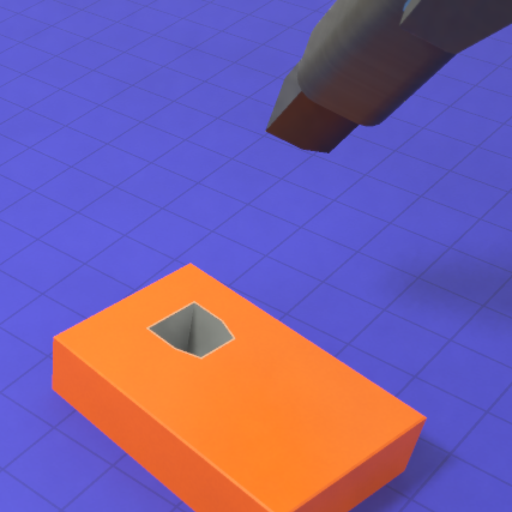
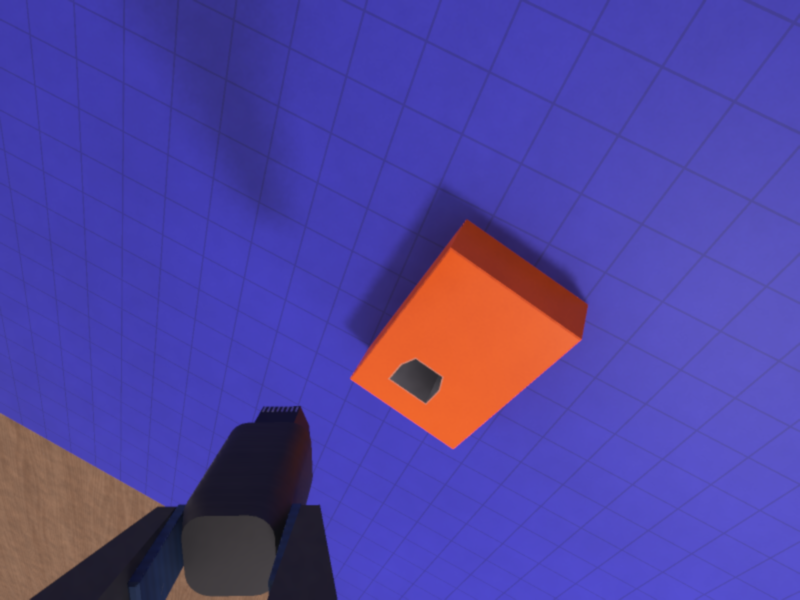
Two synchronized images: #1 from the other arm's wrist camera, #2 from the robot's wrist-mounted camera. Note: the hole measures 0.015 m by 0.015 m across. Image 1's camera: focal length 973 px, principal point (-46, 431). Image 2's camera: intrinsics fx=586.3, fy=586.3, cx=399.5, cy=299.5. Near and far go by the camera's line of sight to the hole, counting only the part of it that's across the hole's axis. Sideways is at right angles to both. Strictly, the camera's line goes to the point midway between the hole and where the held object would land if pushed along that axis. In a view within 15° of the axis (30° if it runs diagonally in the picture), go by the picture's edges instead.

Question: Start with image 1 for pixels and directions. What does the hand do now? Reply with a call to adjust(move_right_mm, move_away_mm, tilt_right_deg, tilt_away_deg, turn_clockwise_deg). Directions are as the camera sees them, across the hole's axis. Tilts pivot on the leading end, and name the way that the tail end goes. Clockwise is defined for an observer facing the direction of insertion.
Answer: adjust(-15.1, -23.0, -21, 24, 33)
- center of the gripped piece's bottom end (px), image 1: (304, 120)
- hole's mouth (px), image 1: (194, 331)
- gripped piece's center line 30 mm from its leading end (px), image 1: (389, 31)
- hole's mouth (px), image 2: (418, 379)
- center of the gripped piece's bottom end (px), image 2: (283, 430)
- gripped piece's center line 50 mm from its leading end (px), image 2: (236, 540)
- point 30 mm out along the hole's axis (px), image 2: (385, 446)
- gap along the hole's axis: 43.5 mm
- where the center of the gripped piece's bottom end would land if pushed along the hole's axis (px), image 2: (348, 336)
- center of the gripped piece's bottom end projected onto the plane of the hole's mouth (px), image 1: (269, 281)

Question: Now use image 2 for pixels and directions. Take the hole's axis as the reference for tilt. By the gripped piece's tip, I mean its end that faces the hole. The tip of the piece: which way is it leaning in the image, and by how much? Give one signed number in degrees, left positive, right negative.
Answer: 8°

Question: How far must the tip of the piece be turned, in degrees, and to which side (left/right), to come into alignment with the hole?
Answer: 8 degrees, right
